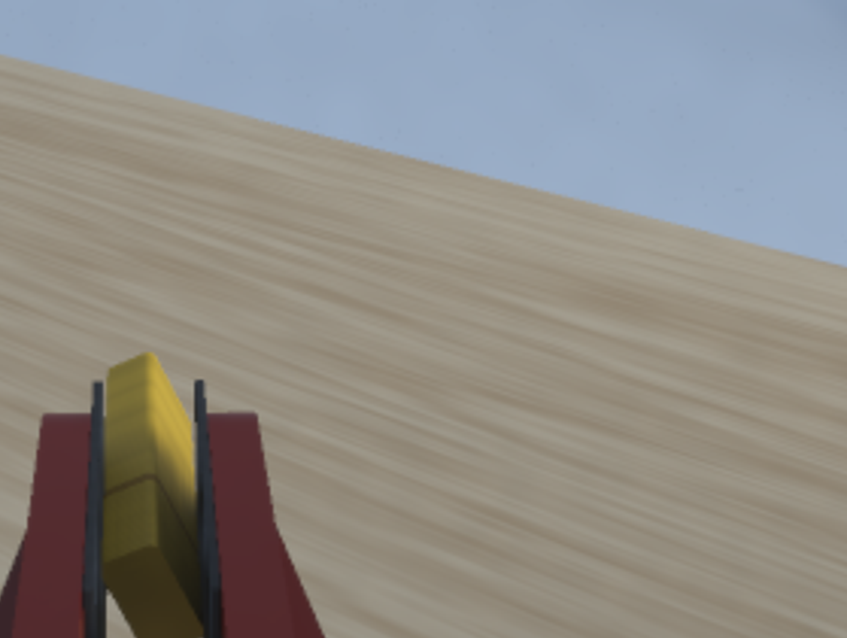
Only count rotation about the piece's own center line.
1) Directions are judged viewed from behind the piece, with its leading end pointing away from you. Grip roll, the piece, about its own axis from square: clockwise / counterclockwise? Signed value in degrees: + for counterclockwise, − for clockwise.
25
